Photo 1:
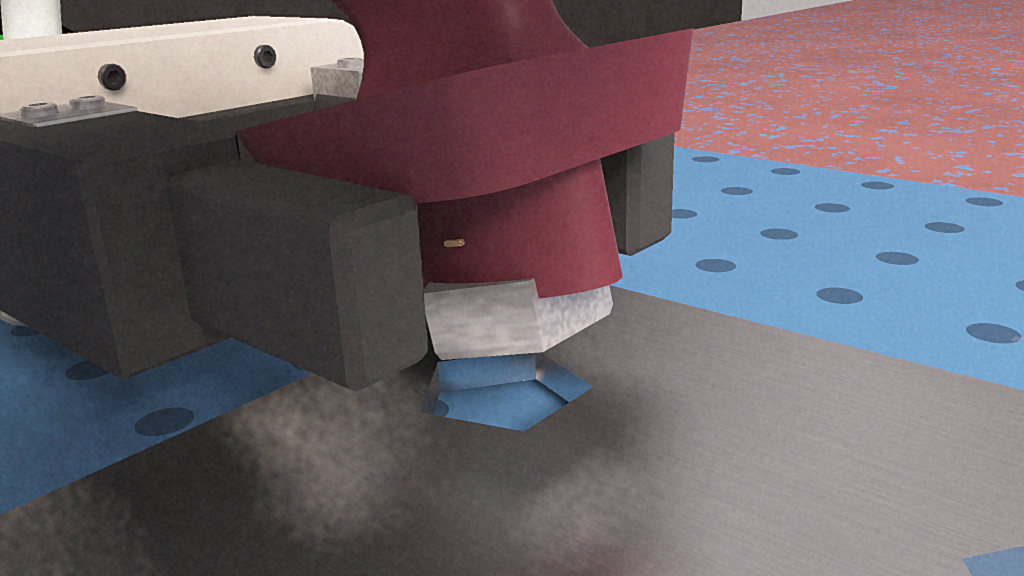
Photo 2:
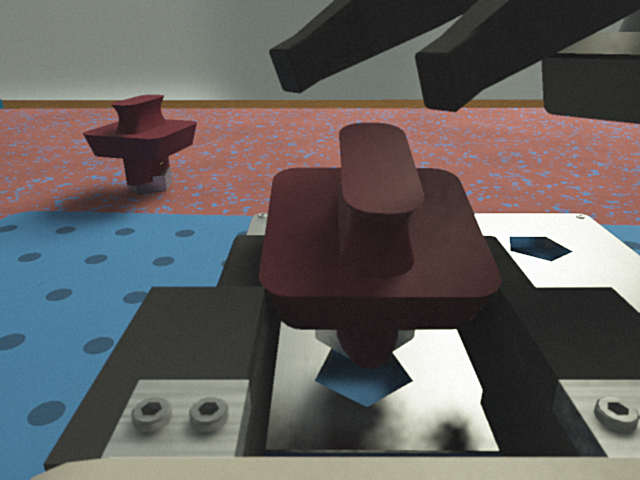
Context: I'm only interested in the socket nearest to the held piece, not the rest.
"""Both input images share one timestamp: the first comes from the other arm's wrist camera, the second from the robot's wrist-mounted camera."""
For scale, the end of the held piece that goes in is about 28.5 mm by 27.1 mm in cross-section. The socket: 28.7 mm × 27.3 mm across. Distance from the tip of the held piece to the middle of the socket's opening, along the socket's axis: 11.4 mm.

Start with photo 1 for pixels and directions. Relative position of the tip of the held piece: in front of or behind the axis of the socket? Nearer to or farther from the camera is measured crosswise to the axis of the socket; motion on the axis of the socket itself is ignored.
in front
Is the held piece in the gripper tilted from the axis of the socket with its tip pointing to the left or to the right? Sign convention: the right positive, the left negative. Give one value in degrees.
10
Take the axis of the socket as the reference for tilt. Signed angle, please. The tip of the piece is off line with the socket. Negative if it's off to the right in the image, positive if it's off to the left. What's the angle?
-10°
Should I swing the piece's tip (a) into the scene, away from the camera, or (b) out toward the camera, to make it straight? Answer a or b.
a
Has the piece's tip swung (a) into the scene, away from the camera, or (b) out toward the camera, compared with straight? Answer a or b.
b
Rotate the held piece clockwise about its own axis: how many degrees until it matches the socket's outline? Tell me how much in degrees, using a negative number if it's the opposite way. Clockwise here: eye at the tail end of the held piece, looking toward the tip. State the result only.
0
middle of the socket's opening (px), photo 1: (502, 386)
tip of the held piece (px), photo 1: (520, 330)
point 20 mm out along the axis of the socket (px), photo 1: (496, 273)
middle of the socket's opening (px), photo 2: (363, 370)
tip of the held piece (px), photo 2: (363, 329)
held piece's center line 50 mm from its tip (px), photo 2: (375, 184)
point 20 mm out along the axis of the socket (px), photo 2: (365, 312)
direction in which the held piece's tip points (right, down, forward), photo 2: [0.00, 0.80, 0.60]
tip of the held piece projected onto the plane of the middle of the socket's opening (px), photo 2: (362, 360)
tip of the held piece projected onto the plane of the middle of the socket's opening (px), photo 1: (523, 394)
